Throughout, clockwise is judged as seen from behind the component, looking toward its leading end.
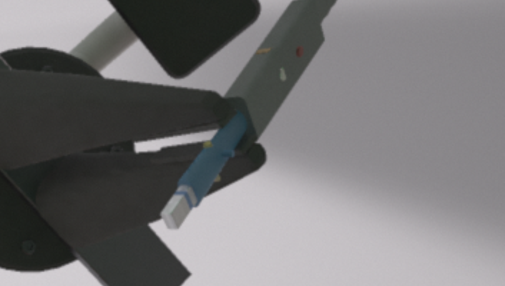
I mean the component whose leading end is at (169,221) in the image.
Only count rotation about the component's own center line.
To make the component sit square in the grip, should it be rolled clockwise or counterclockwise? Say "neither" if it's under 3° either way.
clockwise
